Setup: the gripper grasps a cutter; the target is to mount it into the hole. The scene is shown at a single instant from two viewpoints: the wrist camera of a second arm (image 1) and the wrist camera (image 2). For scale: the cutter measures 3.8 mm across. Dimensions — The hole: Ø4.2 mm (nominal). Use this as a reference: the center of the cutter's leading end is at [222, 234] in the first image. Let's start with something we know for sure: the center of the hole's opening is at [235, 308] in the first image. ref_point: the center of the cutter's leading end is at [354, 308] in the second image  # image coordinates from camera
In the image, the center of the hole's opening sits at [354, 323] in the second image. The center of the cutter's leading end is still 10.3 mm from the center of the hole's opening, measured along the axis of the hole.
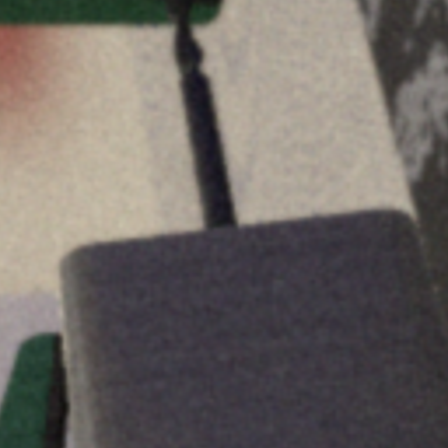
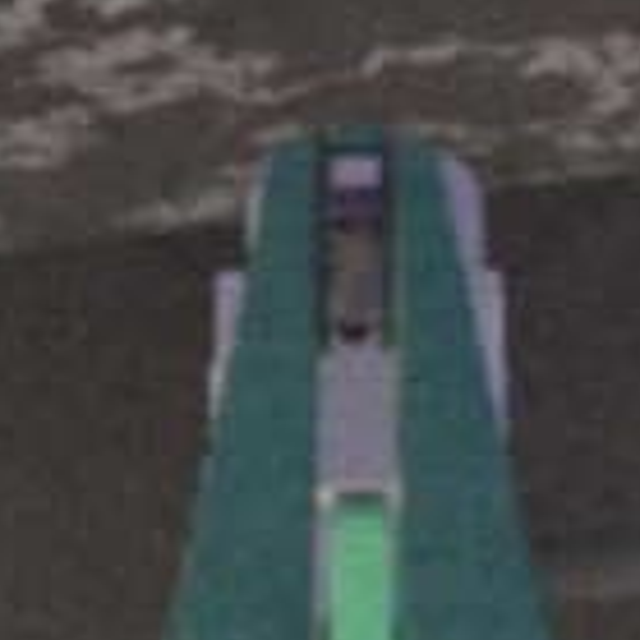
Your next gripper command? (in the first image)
It's lined up and straight, so push it straight in.
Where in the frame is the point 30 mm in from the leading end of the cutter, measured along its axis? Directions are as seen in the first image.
[187, 45]
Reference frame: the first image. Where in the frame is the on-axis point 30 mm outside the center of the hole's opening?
[197, 106]
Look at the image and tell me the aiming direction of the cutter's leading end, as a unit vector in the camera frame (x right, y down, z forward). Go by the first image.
[0.16, 0.86, -0.49]
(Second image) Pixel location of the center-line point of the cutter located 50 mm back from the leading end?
[354, 205]
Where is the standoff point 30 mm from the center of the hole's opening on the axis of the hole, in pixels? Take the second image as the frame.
[353, 277]
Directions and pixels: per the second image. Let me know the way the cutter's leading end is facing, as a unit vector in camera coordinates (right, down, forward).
[-0.02, 0.18, 0.98]
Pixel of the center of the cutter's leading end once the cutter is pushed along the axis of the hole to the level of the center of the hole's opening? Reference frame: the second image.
[354, 322]
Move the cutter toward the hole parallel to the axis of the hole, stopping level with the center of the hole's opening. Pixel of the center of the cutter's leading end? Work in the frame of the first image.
[236, 308]
